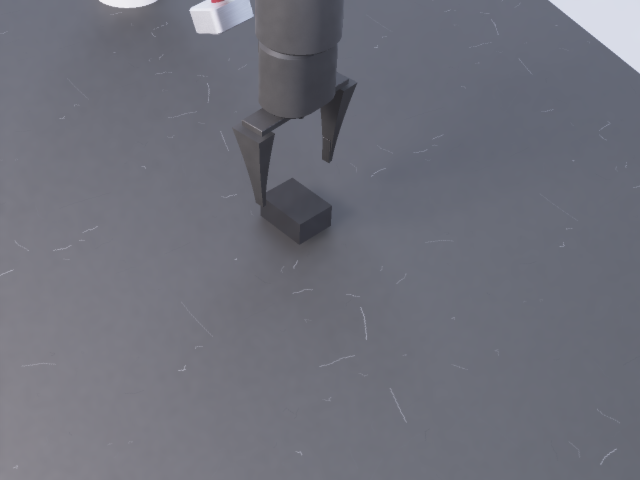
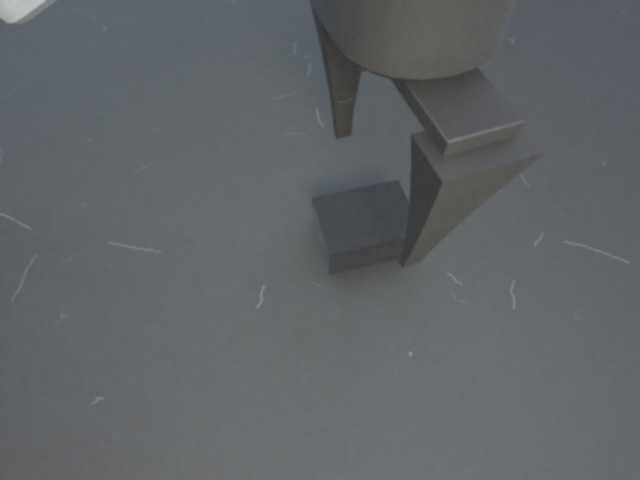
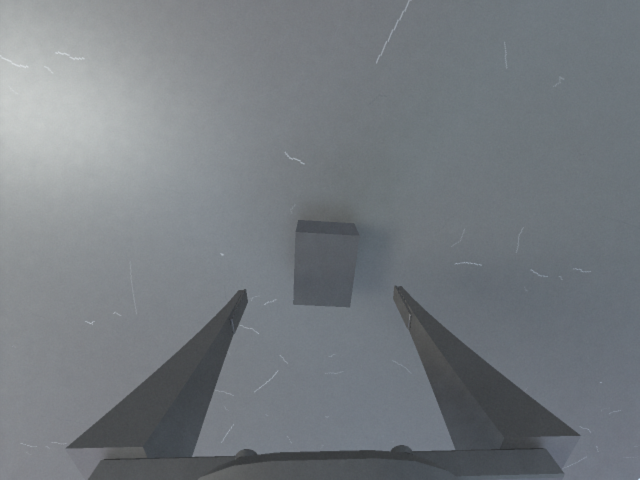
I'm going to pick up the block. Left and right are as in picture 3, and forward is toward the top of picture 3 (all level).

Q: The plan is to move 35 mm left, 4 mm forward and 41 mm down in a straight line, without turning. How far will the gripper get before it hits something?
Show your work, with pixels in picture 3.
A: Path of the gripper's tip: (320, 293) to (271, 257)
Height above the table: 50 mm to 9 mm
After 34 mm, a finger hits the block at (352, 262).
Answer: About 34 mm
